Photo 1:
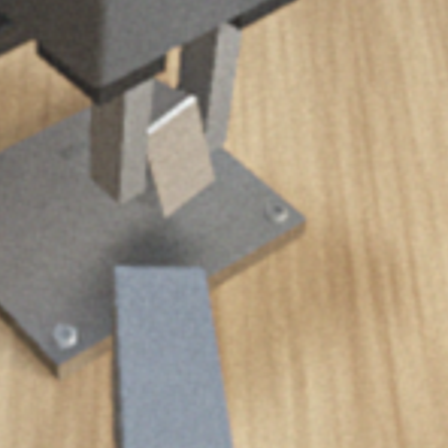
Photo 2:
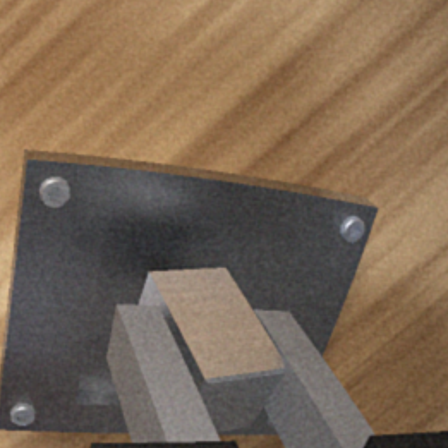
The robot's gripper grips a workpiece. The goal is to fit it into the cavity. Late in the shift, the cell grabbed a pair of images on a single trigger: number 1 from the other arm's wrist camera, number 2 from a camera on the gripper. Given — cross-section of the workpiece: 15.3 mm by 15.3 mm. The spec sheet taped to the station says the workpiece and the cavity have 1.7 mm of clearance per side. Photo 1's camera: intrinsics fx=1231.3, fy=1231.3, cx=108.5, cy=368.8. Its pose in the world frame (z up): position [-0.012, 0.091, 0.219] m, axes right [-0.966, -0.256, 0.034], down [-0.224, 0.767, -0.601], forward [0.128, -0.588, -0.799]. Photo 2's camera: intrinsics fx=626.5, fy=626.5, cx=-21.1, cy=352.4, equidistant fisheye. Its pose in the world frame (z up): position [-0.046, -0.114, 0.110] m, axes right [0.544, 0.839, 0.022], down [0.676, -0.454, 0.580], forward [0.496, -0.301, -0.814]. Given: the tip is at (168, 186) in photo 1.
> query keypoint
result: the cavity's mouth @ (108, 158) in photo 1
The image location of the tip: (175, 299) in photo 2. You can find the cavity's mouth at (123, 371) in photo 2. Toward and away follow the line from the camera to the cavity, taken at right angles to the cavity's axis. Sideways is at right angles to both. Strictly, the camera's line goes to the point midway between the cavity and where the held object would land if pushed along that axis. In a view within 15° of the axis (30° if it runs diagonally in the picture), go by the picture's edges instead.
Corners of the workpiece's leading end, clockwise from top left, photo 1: (126, 192), (171, 158), (211, 181), (166, 216)
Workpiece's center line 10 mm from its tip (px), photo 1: (159, 154)
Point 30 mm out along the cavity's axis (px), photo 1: (112, 61)
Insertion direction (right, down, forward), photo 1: [-0.03, 0.60, 0.80]
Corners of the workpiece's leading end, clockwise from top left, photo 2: (149, 272), (220, 268), (197, 324), (131, 330)
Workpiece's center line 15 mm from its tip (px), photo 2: (208, 362)
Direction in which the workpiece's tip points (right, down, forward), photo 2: [-0.18, -0.74, 0.65]
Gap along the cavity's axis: 11.3 mm
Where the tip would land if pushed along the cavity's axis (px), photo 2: (159, 270)
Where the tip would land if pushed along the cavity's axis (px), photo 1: (165, 220)

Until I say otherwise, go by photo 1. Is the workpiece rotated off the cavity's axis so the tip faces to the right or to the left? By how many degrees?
16.0° right

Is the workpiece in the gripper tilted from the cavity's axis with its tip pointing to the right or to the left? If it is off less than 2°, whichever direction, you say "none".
Right

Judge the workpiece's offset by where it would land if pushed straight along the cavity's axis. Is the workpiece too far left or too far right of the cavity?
right

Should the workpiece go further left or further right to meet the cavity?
left

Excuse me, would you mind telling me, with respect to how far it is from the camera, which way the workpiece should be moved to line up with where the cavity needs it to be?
Farther from the camera

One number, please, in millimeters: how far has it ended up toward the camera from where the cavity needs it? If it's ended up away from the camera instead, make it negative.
+20.0 mm

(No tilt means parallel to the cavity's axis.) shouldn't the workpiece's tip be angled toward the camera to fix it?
no

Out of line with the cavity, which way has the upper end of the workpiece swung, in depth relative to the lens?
Away from the lens
